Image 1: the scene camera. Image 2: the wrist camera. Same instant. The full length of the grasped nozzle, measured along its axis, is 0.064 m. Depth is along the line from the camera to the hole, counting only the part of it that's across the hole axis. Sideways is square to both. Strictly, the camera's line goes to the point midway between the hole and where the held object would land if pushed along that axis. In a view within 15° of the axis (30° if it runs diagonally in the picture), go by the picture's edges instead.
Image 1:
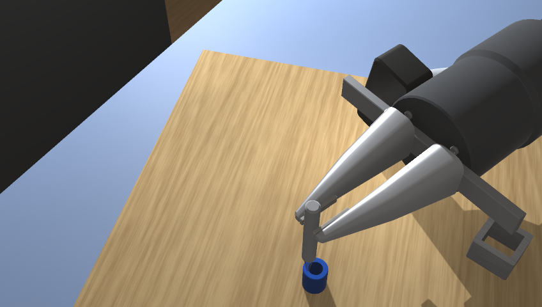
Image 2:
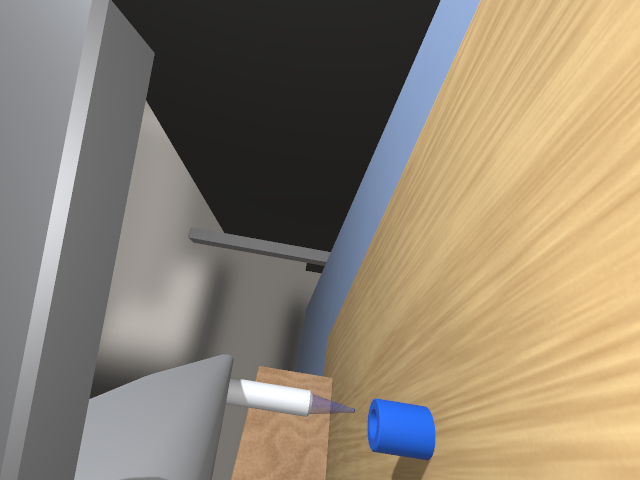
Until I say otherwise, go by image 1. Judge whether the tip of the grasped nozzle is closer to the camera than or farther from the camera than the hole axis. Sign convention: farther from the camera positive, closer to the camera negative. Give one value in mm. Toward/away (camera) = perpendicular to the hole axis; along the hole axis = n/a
-4.9
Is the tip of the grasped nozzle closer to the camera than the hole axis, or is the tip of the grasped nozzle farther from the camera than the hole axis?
Closer
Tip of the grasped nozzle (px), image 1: (307, 270)
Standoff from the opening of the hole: 5.1 mm
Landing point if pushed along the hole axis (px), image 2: (368, 413)
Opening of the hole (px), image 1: (315, 268)
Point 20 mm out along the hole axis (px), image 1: (317, 250)
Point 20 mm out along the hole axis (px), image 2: (312, 414)
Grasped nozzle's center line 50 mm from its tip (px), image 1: (311, 222)
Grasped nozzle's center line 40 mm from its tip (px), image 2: (239, 392)
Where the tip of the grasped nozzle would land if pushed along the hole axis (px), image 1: (307, 275)
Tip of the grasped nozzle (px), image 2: (354, 410)
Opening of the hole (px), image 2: (373, 423)
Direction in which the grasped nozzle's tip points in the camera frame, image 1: [0.00, 0.65, 0.76]
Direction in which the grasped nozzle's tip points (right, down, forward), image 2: [0.98, 0.18, 0.03]
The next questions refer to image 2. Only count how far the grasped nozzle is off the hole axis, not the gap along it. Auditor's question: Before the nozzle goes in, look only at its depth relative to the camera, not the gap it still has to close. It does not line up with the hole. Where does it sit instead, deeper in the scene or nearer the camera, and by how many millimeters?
Deeper in the scene, 5.9 mm
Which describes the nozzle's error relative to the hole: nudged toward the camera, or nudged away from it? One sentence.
It's nudged away from the camera.
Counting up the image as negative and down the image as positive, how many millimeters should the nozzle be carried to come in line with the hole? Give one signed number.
+2.9 mm
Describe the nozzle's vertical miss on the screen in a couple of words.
Too far up
